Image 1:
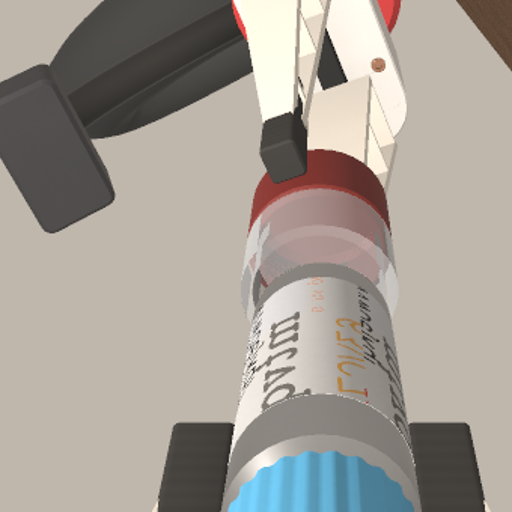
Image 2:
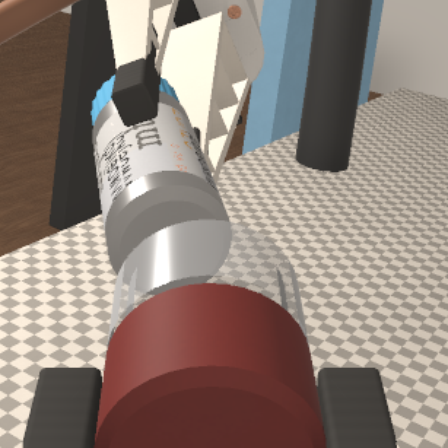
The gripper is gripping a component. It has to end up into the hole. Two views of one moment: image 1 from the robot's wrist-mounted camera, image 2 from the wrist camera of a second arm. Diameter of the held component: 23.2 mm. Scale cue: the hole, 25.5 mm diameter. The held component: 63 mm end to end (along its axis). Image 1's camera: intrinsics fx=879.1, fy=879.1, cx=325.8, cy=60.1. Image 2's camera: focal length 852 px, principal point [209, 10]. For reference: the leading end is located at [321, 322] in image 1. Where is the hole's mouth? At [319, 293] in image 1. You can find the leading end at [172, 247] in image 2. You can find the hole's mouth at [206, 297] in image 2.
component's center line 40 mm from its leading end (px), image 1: [321, 477]
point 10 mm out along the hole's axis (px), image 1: [319, 327]
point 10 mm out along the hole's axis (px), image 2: [205, 258]
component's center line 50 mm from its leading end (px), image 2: [141, 131]
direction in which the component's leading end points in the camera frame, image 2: [0.19, 0.29, -0.94]
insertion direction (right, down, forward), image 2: [0.02, 0.35, -0.93]
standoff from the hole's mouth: 17 mm
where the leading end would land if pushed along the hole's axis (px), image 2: [169, 312]
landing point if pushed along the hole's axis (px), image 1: [321, 263]
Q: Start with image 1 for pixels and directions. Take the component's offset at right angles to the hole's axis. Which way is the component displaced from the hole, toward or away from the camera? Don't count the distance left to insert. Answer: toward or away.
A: toward
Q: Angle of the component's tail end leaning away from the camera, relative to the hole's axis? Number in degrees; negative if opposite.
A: -10
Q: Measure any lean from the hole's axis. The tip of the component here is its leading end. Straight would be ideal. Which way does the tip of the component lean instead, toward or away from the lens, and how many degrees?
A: Away from the lens, 10°
